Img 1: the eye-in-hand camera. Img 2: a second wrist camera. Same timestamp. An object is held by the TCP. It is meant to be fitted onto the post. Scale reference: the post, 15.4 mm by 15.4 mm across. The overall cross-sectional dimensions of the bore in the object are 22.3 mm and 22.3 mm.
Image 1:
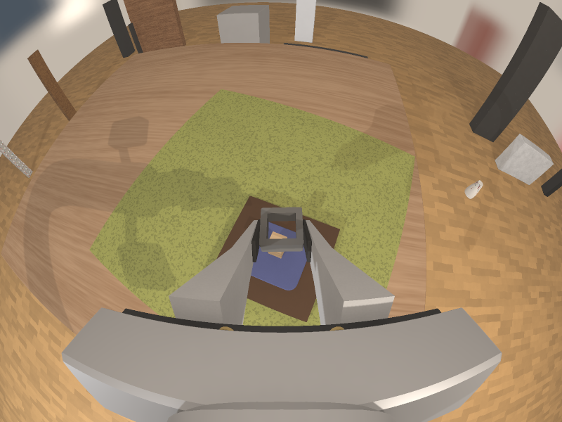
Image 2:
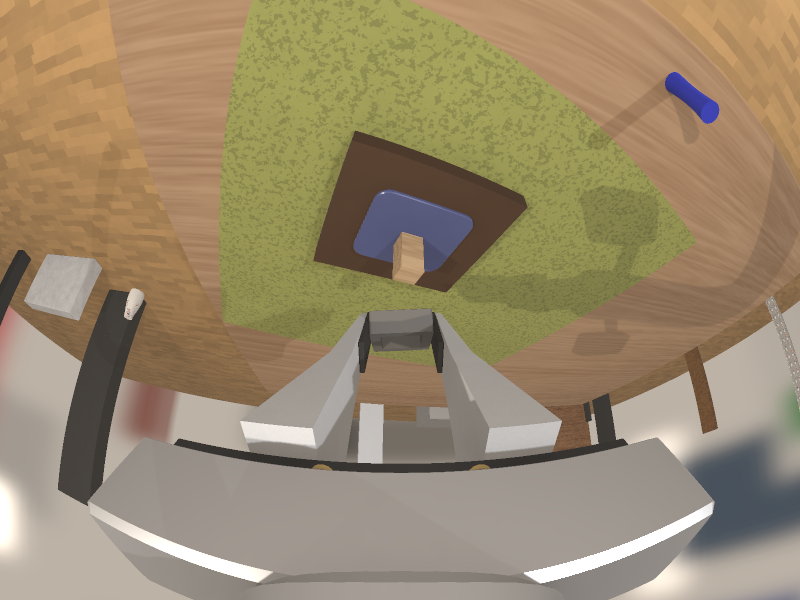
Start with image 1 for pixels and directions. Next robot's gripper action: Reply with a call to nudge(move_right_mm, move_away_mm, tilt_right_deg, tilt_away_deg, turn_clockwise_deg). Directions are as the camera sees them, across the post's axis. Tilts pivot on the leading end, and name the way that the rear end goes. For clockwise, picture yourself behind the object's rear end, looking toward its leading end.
nudge(-4.4, 4.7, 3, -6, 22)
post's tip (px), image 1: x=277, y=241
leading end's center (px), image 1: x=282, y=233
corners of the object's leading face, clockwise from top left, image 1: x=262, y=216, x=301, y=215, x=303, y=251, x=261, y=252
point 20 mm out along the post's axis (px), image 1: x=276, y=233
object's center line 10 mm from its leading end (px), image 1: x=281, y=227
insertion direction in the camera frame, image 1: [-0.01, 0.44, 0.90]
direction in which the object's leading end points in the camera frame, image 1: [0.05, 0.54, 0.84]
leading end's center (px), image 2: x=400, y=320
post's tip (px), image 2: x=408, y=275
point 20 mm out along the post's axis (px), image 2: x=408, y=303
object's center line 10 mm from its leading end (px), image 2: x=401, y=337
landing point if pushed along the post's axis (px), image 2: x=401, y=271
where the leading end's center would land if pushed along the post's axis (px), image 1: x=281, y=245

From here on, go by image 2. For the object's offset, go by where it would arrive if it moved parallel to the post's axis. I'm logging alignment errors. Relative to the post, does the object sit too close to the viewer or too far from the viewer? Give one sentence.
It sits too close to the viewer.

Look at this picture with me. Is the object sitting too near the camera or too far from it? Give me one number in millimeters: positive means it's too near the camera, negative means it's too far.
+4.7 mm
